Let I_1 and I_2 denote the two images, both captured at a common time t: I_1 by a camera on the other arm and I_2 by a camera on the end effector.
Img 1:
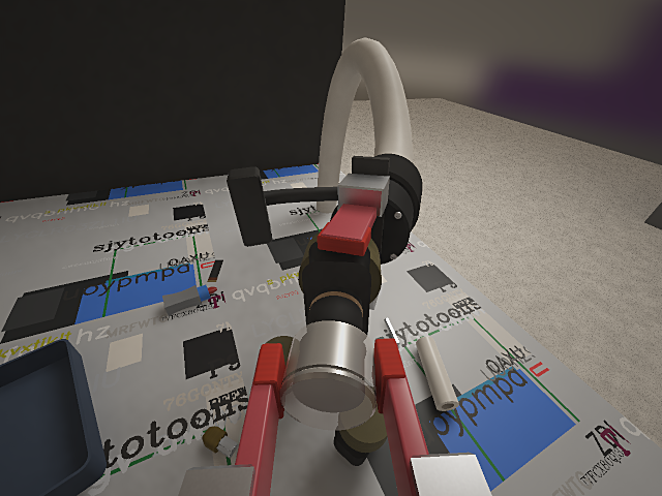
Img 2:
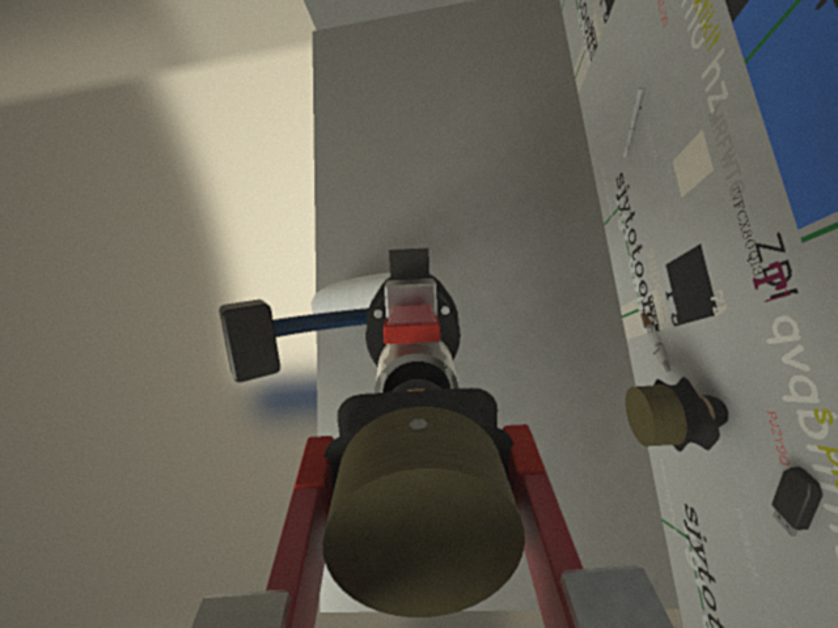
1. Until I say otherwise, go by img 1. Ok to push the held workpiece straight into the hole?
Yes. It's lined up and straight, so guide it straight in.
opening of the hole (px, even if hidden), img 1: (332, 350)
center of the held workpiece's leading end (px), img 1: (333, 335)
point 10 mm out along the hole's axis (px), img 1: (334, 332)
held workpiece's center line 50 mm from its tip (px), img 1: (340, 270)
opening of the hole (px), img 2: (416, 391)
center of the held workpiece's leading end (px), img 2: (417, 401)
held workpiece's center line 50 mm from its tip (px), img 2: (422, 507)
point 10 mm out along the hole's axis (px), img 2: (417, 405)
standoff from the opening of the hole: 7.8 mm
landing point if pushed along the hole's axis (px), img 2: (416, 391)
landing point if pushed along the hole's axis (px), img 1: (331, 350)
